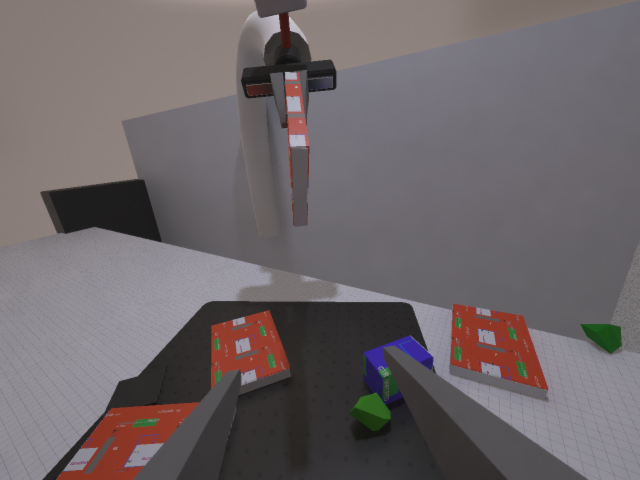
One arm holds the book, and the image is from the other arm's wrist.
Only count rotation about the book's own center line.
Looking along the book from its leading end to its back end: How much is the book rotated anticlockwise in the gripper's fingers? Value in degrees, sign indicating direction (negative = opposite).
-6
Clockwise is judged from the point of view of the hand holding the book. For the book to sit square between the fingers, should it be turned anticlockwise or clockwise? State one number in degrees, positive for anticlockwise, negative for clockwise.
-6
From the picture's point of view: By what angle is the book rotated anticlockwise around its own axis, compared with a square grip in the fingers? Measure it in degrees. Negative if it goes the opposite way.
-6
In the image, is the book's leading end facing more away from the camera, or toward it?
Toward
